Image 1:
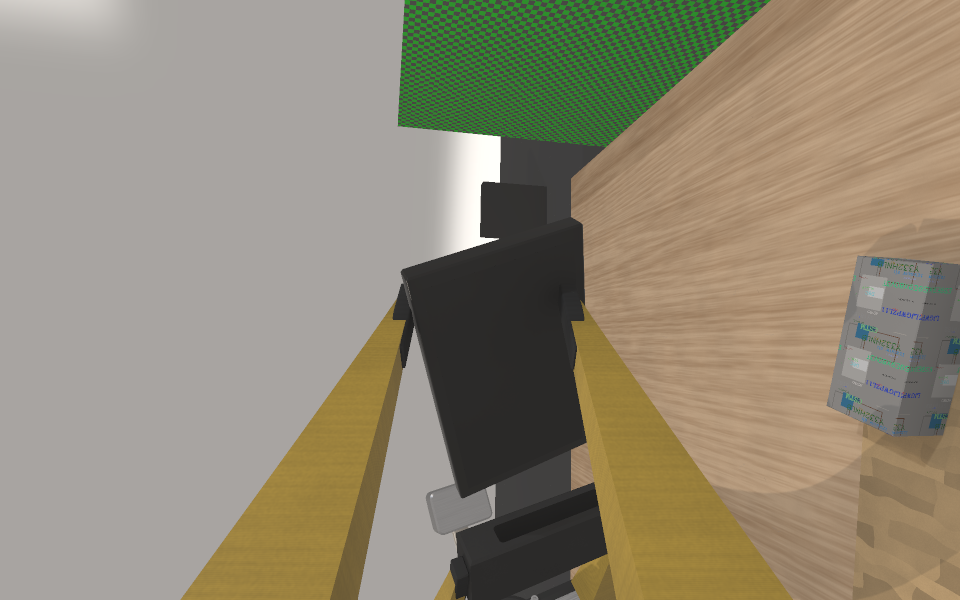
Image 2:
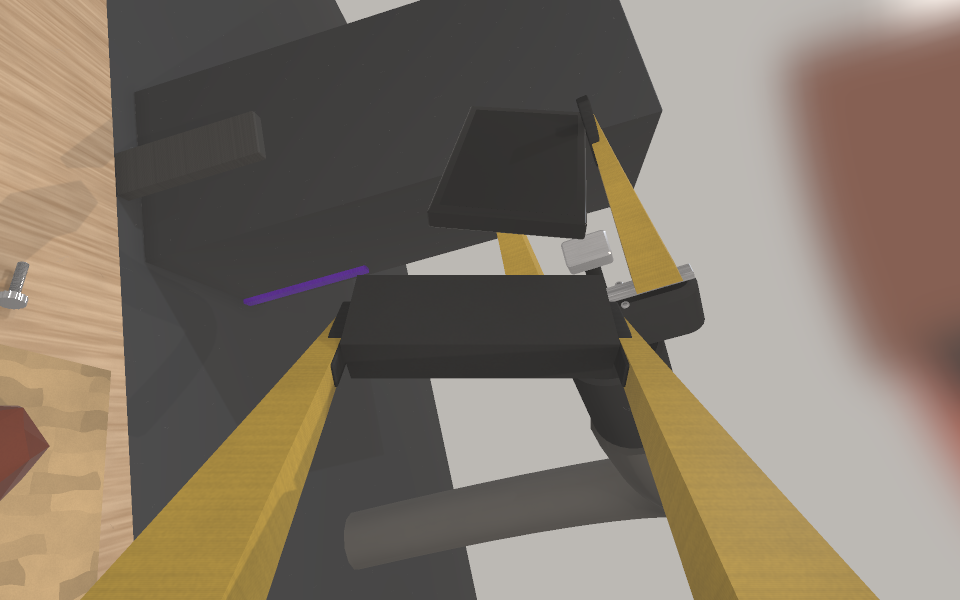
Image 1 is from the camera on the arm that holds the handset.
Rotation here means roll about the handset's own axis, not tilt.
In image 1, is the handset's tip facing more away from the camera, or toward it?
Away
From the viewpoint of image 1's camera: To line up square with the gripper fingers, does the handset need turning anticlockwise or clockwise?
Clockwise
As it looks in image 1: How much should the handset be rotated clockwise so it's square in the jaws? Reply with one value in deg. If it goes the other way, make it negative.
24
